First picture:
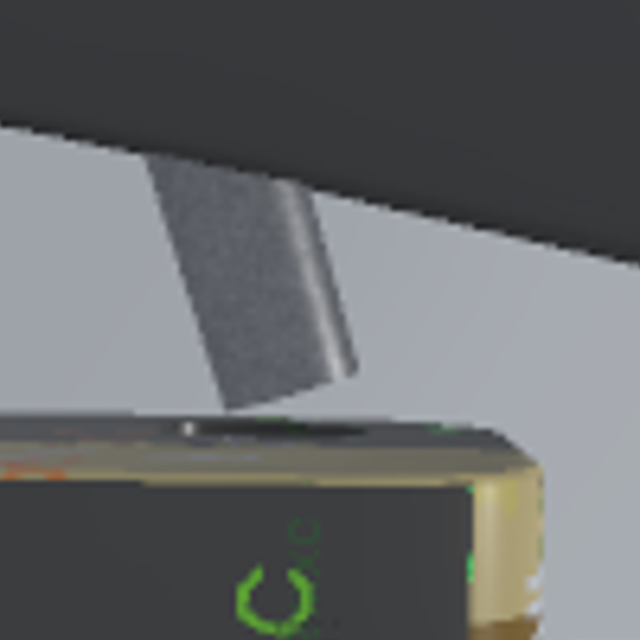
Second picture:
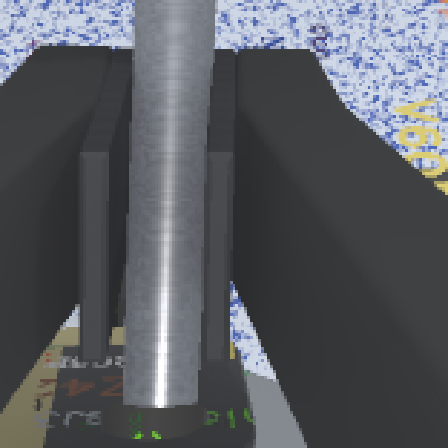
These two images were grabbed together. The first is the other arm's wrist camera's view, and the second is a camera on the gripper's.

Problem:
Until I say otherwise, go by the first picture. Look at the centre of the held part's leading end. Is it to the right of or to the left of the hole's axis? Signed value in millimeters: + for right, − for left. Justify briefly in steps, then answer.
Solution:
Leading end at (292,392), hole at (262,429)
Gap along the axis ≈ 1.8 mm
Pushed straight in, it lands at (291,429)
Its miss has a component of 29.4 px right
Scale that way ≈ 21.17 px/mm
Offset = 29.4 / 21.17 = 1.4 mm
Final answer: 1.4
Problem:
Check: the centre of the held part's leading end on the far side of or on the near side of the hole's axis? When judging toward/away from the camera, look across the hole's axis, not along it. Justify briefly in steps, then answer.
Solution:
The first picture: leading end at (292,392), hole at (262,429)
The second picture: leading end at (160,402), hole at (153,416)
Let g be the gap along the axis, d the offset away from the first picture's camera, and s the offset to the right in the first picture
s ≈ 1.4 mm
In the first picture it looks 1.8 mm out along the axis: 1.0 g + 0.07 d = 1.8
In the second picture it looks 0.6 mm across the axis (right is positive): 1.0 d = 0.6
Solving: g = 1.8 mm, d = 0.6 mm
Final answer: far side
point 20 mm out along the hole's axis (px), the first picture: (273,6)
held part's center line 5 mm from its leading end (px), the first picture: (262,291)
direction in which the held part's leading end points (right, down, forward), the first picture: [0.28, 0.96, -0.01]
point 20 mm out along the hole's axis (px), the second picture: (158,197)
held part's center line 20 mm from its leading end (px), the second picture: (169,177)
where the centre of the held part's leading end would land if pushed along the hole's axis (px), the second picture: (159,422)
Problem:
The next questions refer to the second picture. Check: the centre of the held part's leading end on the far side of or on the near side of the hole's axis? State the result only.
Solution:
near side
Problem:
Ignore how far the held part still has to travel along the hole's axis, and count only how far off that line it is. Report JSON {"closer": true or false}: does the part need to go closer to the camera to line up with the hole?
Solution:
{"closer": false}
